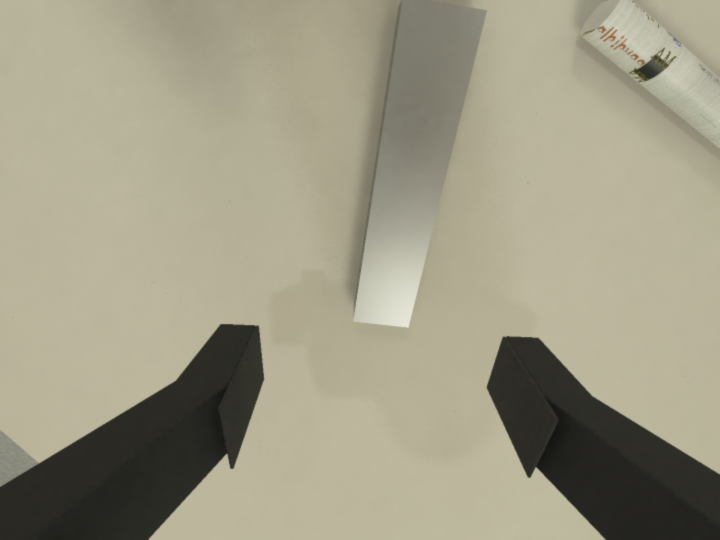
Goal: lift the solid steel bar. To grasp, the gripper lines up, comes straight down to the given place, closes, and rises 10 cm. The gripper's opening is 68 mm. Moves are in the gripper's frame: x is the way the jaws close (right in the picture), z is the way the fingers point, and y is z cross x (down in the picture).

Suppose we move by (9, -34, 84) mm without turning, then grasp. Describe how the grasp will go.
It's held firmly, and lifts cleanly.

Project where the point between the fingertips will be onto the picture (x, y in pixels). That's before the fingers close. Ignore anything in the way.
(394, 181)

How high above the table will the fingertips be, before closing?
7 mm

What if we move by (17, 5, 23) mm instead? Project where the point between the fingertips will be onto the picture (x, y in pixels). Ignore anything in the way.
(421, 326)

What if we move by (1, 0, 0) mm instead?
(384, 358)

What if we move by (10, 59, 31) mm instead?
(386, 409)

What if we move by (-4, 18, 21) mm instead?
(360, 355)
